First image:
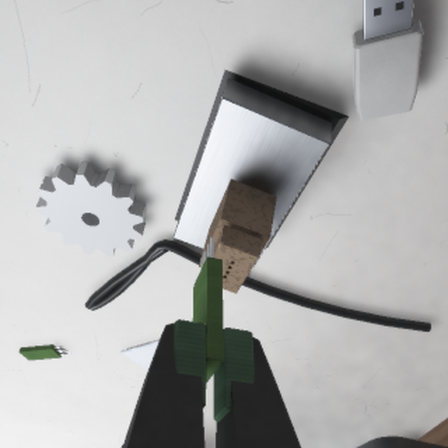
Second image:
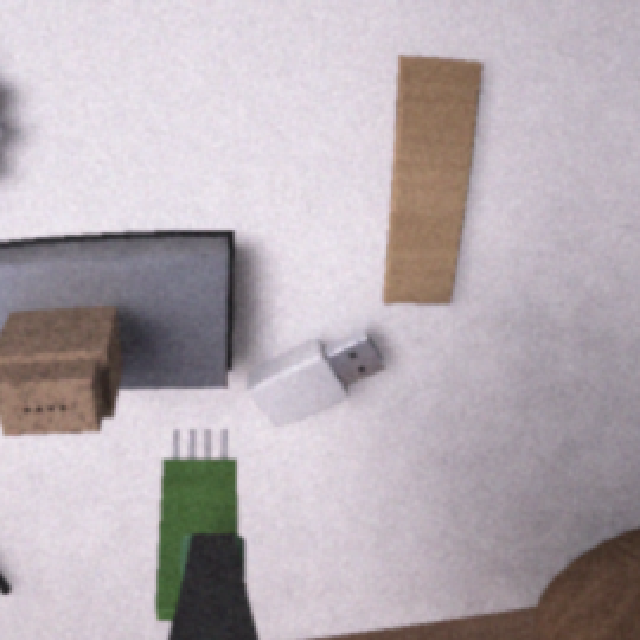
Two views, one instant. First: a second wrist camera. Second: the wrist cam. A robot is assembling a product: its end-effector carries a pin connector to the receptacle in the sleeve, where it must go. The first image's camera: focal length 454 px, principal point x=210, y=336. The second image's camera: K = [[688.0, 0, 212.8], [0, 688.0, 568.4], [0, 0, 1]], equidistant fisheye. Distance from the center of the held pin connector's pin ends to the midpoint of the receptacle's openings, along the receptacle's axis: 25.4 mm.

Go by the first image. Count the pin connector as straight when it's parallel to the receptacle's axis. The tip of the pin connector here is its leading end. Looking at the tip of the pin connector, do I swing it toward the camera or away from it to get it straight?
Away
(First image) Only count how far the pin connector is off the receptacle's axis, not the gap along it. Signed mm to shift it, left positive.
-7.2 mm
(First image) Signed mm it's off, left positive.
7.2 mm
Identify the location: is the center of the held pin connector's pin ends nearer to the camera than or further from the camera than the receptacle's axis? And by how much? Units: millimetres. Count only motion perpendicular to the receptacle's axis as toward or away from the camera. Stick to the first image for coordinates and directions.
33.3 mm nearer
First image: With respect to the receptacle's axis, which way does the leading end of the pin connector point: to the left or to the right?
left
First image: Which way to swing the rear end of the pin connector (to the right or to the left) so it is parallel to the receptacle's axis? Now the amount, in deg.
11.0° left
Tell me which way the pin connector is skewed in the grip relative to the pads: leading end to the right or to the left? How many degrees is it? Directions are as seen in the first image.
0.0°
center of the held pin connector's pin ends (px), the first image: x=207, y=248
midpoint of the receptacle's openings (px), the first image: x=228, y=270
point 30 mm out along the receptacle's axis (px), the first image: x=212, y=343
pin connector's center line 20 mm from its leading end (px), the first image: x=207, y=318
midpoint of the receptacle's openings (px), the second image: x=45, y=409
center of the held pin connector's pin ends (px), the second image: x=200, y=430
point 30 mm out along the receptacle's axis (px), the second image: x=16, y=510
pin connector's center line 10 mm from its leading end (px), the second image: x=199, y=479
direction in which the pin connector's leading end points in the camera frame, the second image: [0.00, -0.86, 0.51]
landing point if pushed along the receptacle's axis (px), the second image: x=200, y=351
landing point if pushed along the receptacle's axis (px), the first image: x=224, y=183
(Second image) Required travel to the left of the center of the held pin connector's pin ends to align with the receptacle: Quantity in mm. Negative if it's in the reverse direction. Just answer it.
28.0
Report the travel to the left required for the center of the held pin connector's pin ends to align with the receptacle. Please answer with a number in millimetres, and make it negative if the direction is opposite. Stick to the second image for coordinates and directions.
28.0
